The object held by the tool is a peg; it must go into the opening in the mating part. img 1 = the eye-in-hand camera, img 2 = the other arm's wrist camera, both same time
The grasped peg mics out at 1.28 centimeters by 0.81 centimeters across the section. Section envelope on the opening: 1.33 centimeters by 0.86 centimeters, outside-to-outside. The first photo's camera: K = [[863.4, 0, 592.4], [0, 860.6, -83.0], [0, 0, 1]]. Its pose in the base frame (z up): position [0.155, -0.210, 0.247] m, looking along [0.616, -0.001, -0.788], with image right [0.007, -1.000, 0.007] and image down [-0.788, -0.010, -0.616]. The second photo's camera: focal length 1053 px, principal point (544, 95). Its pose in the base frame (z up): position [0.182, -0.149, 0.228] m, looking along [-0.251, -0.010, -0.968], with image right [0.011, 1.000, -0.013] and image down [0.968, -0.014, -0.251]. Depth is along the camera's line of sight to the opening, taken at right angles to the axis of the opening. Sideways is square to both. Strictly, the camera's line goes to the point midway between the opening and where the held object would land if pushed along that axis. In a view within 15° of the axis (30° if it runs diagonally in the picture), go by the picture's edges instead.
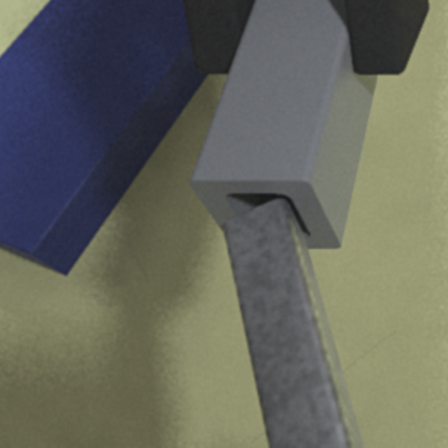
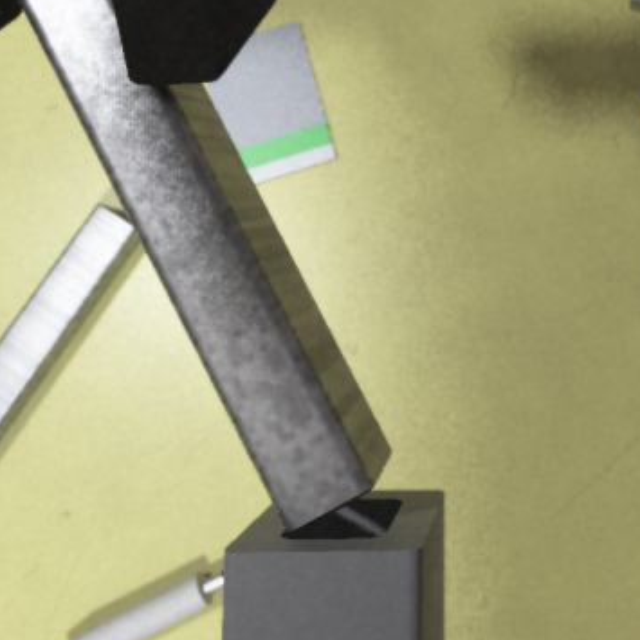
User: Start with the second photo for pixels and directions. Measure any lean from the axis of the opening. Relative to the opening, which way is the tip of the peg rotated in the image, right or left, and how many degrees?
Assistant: Right, 28 degrees
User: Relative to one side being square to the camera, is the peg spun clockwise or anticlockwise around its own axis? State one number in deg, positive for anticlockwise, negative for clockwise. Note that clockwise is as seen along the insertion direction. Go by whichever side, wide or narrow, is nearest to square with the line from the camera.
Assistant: -16
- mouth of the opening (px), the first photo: (269, 216)
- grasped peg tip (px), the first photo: (265, 231)
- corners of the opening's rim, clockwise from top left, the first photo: (221, 193), (288, 193), (313, 238), (251, 238)
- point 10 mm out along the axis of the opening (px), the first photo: (247, 292)
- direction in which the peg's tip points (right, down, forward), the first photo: [-0.46, -0.59, 0.66]
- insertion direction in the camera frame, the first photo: [0.01, -0.71, 0.70]
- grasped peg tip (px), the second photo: (344, 492)
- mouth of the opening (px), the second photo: (345, 517)
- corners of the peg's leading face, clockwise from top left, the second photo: (318, 493), (396, 450), (374, 491), (284, 540)
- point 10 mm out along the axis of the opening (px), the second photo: (346, 399)
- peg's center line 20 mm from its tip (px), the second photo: (240, 287)
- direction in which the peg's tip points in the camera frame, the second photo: [0.47, 0.88, -0.07]
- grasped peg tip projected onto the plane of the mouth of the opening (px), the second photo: (344, 518)
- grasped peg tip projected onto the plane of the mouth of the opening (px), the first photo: (269, 216)
